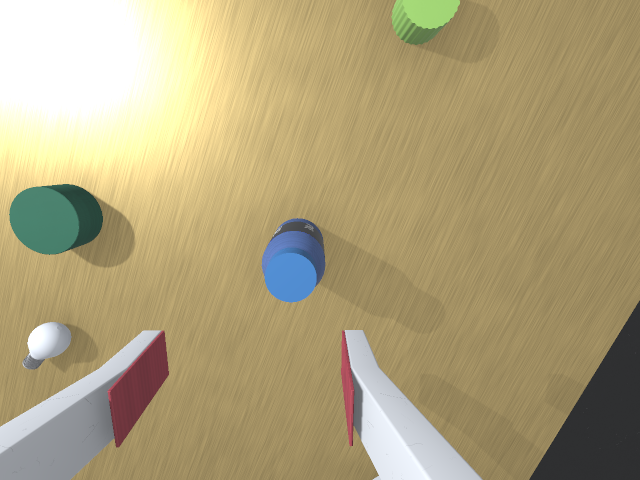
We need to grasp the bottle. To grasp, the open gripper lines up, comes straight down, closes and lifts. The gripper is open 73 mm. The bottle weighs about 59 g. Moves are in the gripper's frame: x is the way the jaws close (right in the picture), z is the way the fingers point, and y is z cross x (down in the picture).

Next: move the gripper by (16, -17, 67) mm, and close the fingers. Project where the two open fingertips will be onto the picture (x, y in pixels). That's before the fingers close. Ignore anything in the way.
(237, 266) and (360, 266)

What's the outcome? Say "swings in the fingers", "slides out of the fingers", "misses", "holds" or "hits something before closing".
holds
